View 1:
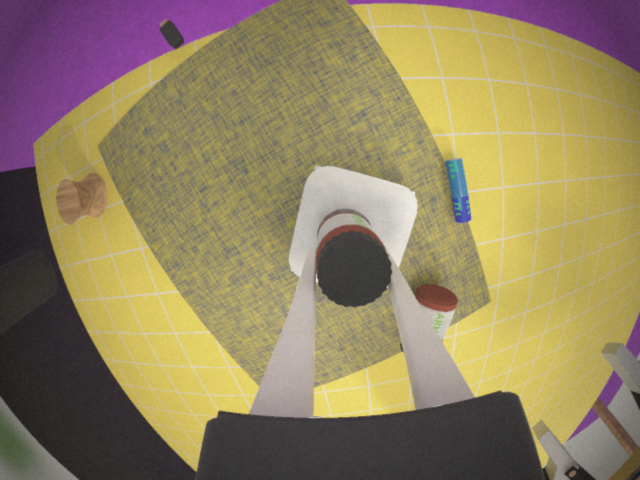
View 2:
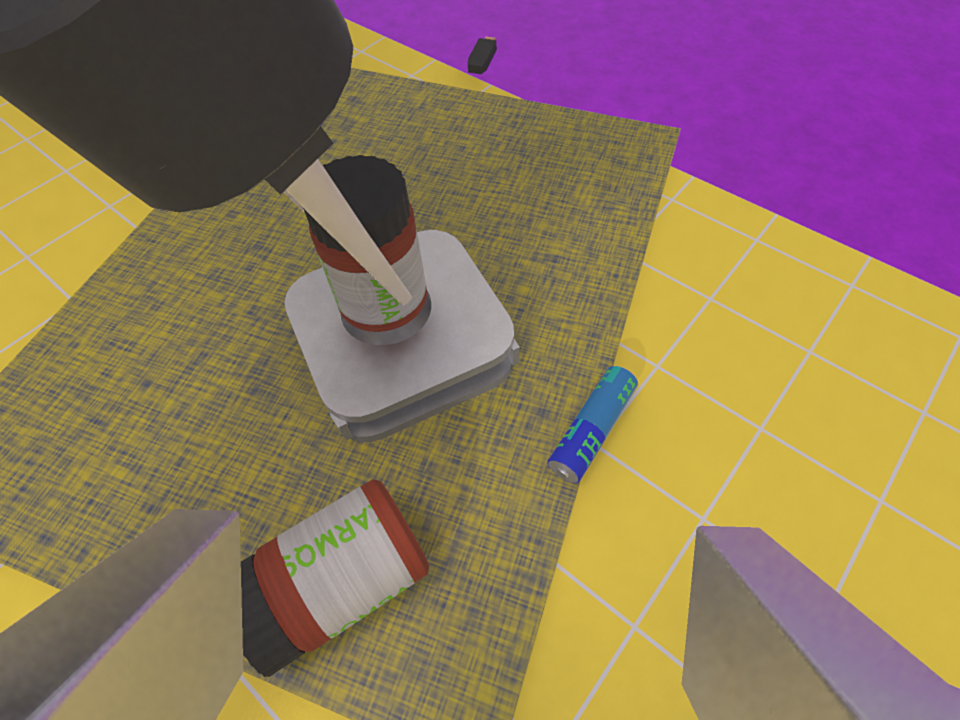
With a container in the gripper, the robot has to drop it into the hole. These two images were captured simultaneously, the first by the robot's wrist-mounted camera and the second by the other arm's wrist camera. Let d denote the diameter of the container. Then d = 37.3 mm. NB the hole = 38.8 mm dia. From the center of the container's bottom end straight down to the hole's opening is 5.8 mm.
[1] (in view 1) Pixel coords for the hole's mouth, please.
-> [345, 236]

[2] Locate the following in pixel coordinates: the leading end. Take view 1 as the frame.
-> [345, 238]

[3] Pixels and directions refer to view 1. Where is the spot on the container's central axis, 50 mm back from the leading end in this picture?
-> [353, 267]

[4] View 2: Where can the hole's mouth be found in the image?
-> [386, 307]

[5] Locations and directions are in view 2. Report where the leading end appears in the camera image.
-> [383, 298]

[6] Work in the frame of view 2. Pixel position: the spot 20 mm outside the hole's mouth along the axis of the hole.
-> [377, 276]

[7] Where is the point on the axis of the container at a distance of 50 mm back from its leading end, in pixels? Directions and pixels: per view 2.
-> [358, 208]

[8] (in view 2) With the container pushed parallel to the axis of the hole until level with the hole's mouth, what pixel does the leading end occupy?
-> [385, 307]

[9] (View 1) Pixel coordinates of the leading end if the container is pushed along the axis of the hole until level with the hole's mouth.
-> [344, 236]

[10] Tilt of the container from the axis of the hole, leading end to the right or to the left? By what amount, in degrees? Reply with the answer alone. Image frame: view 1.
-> 0°

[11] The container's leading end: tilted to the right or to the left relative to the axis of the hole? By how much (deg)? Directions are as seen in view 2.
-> 0°
